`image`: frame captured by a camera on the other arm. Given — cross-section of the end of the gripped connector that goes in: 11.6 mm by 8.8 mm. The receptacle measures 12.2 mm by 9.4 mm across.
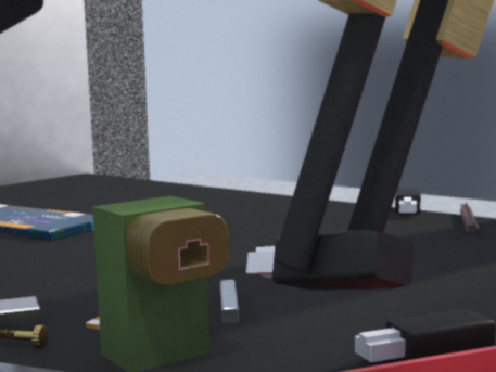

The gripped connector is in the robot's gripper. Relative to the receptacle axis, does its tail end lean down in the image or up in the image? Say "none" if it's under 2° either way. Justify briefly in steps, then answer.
Tip at (259, 265)
50 mm back along its center line: (384, 259)
If it were straight, that would be at (371, 299)
The difference has a component of 42.7 px up in the image
At about 3.64 px/mm, that's 42.7 / 3.64 = 11.7 mm
Its tail end leans asin(11.7 / 50) = 14° that way, so its tip points down in the image
=> up
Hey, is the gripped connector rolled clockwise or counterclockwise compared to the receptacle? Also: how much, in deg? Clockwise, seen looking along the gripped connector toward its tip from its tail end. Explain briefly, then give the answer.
Across its tip, its midline runs from (258, 279) to (261, 252)
Matched to the receptacle, that would run from (261, 279) to (257, 252)
So it's rolled about 19° clockwise
=> clockwise, 19°
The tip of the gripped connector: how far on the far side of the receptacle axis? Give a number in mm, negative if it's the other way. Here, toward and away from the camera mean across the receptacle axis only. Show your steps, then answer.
Tip at (259, 265), receptacle at (193, 256)
Gap along the axis ≈ 40.8 mm
Pushed straight in, it lands at (191, 244)
Its miss has a component of 5.6 px toward the camera
Scale that way ≈ 2.26 px/mm
Offset = 5.6 / 2.26 = 2.5 mm
=> -2.5
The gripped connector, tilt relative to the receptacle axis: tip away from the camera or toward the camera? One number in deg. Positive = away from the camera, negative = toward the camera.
-2
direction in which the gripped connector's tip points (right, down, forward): [-0.63, 0.07, 0.77]
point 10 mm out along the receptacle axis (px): (209, 261)
